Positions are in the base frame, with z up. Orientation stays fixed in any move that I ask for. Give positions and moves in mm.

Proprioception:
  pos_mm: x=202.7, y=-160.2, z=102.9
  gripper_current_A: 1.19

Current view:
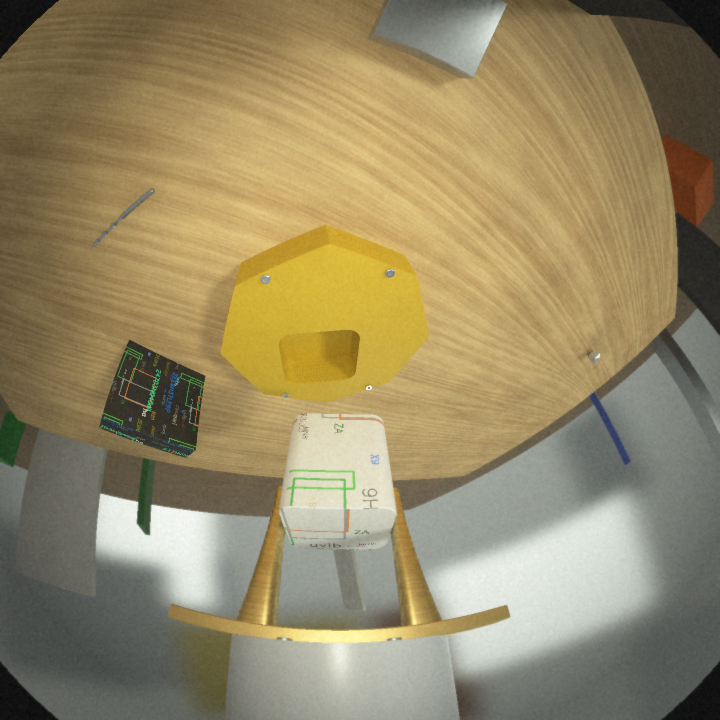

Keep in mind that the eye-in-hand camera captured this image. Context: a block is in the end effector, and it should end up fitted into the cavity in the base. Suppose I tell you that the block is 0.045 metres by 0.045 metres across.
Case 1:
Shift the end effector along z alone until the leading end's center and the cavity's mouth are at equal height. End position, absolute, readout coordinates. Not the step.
x=202.7, y=-160.2, z=49.7
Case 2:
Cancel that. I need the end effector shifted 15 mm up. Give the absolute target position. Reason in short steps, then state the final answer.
Now at x=202.7, y=-160.2, z=102.9
Move by x=0.0, y=0.0, z=15.0
x: 202.7 + 0.0 = 202.7
y: -160.2 + 0.0 = -160.2
z: 102.9 + 15.0 = 117.9
Final answer: x=202.7, y=-160.2, z=117.9
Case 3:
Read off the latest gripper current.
1.19 A
